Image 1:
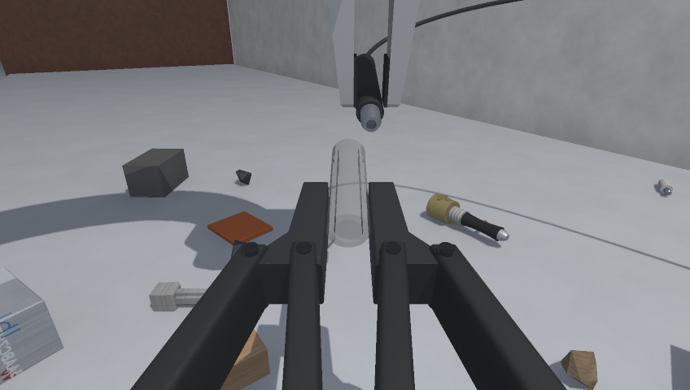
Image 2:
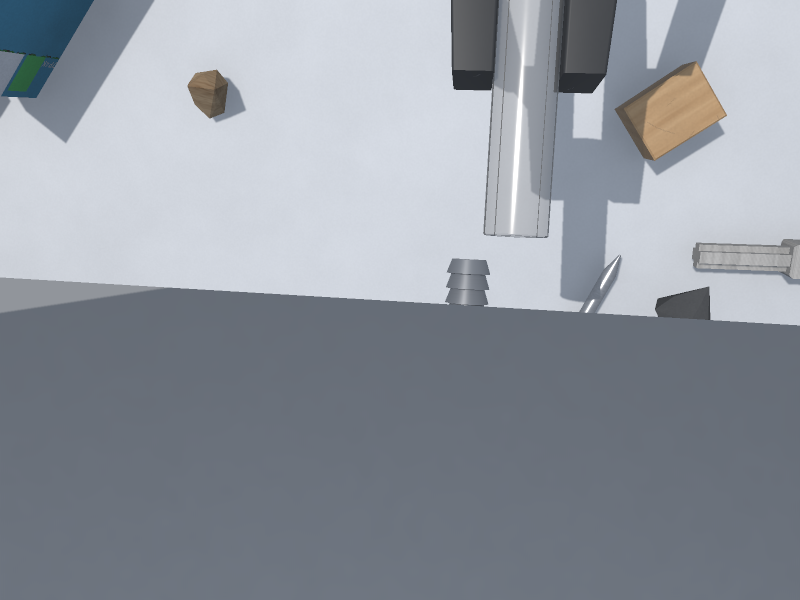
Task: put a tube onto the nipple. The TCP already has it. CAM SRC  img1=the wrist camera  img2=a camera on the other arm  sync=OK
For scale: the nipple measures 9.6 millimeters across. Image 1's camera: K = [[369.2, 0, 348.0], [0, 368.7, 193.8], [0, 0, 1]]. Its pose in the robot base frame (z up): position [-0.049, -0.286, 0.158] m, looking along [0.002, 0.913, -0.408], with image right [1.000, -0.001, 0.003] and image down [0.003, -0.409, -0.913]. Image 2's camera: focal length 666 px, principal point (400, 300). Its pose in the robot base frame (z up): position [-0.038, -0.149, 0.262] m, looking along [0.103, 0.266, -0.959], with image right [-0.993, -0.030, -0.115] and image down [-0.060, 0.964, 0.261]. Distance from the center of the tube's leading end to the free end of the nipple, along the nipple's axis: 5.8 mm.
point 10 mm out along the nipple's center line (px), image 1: (372, 134)
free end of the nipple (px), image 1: (371, 124)
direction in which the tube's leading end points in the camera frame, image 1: [0.00, -0.58, 0.82]
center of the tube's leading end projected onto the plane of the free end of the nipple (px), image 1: (348, 147)
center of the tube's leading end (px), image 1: (348, 153)
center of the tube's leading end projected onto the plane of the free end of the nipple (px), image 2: (513, 261)
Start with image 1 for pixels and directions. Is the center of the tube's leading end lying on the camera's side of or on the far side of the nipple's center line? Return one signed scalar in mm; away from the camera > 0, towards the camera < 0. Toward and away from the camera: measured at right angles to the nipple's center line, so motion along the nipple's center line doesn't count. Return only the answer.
10.8
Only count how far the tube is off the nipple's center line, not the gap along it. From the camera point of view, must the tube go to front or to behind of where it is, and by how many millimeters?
To front, 10.8 mm
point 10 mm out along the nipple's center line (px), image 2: (471, 213)
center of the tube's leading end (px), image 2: (515, 236)
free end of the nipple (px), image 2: (469, 259)
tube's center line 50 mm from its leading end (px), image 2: (529, 17)
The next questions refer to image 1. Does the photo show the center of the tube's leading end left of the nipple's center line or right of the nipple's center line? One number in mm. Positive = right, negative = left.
-11.2
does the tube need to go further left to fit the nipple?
no
